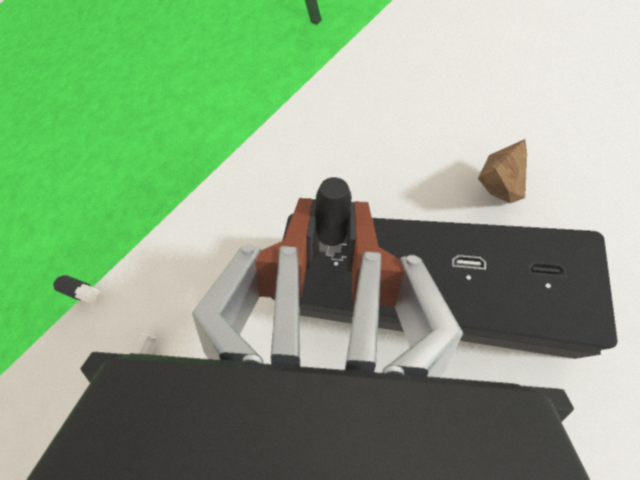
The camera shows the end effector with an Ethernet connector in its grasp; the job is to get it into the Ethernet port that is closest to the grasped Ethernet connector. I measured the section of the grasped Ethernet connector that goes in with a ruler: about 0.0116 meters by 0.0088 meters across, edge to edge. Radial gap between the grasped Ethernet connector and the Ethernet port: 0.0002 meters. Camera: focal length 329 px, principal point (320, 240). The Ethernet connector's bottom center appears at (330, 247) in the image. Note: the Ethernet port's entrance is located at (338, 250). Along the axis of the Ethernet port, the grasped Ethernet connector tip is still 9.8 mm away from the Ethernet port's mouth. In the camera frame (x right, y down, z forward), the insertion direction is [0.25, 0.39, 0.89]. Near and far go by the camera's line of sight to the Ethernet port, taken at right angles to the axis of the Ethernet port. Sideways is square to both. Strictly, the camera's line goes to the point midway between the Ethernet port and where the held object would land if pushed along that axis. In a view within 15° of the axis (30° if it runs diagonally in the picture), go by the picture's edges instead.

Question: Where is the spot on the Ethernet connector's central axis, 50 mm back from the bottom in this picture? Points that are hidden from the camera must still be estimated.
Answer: (334, 193)

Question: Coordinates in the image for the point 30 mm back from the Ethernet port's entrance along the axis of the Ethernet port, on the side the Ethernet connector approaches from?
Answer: (326, 228)

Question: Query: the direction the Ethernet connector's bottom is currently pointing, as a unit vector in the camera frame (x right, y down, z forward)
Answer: [0.00, 0.47, 0.88]

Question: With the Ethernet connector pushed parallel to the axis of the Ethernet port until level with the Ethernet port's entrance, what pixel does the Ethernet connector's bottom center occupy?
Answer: (334, 253)

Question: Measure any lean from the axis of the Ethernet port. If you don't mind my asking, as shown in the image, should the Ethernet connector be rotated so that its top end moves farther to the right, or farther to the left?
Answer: Its top end should move 14.9° farther to the left.

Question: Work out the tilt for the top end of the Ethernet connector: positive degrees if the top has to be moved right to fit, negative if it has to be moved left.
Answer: -14.9°

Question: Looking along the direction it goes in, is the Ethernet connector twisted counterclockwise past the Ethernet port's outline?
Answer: Yes.

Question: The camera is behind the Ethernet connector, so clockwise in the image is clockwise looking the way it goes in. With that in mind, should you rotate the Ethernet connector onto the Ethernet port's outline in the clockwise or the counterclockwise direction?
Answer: Rotate it in the clockwise direction.

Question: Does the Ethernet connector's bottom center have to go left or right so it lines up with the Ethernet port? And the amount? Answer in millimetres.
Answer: Right, 3.2 mm

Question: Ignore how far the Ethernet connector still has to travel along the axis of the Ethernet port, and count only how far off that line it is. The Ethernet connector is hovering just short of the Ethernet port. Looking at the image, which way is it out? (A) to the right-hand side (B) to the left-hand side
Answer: B

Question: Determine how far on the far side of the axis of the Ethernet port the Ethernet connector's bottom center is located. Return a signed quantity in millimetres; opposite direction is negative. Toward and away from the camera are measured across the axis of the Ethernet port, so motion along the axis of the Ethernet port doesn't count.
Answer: -0.4
